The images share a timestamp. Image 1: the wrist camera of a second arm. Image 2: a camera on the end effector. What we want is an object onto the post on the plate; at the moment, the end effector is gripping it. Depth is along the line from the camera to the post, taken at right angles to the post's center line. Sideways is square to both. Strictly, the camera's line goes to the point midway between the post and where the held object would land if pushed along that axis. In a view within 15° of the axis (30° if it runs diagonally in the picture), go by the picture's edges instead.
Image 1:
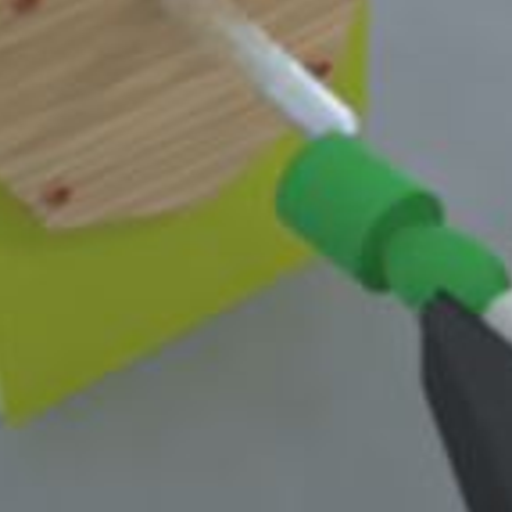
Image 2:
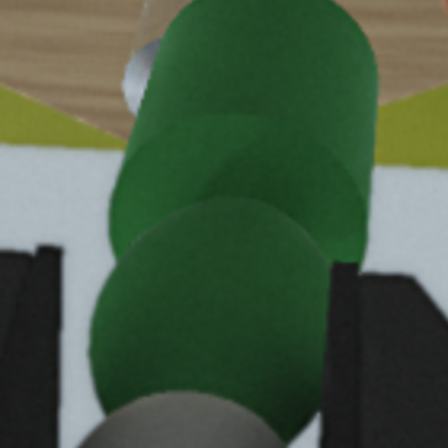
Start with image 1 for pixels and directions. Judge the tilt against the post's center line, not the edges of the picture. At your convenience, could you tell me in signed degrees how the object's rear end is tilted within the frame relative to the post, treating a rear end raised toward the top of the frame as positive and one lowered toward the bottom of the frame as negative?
+6°

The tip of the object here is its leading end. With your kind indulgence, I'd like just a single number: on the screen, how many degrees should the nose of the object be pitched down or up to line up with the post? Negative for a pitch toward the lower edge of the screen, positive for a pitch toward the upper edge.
+6°

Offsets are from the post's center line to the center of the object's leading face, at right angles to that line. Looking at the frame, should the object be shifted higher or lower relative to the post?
Higher

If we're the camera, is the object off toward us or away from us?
toward us

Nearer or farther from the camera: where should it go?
farther
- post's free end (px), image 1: [348, 145]
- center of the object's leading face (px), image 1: [316, 179]
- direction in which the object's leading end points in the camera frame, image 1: [-0.68, -0.45, 0.58]
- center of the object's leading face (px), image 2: [266, 78]
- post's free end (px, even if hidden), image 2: [175, 96]
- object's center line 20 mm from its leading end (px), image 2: [235, 238]
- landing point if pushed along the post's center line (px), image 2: [267, 72]
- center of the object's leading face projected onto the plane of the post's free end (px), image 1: [312, 175]
